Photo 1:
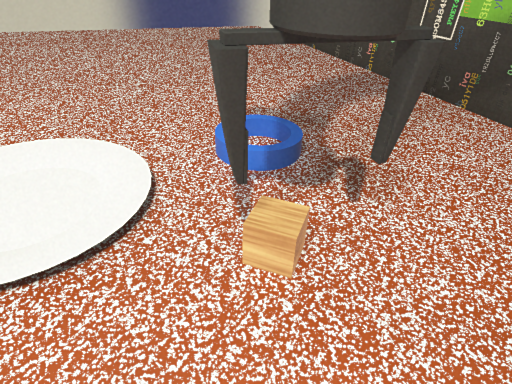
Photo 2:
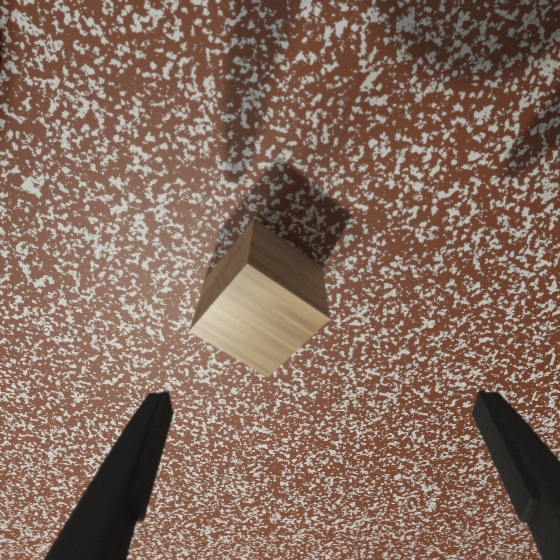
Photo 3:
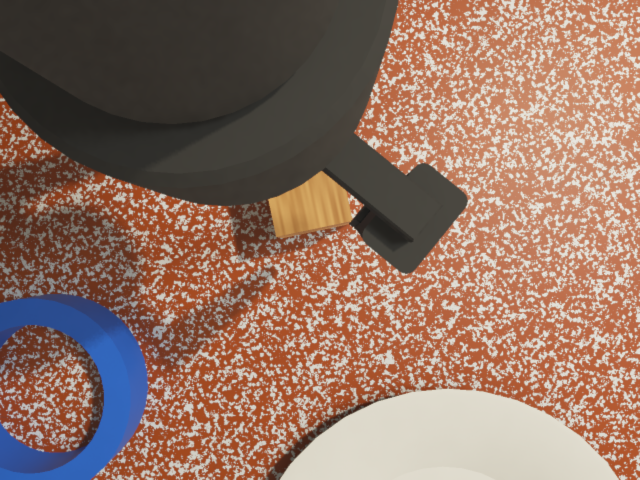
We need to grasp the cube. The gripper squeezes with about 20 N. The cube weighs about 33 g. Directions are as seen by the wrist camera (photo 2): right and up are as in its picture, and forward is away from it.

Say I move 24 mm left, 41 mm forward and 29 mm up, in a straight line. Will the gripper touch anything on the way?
No

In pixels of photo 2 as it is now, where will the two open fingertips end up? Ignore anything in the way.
(138, 302) and (370, 301)
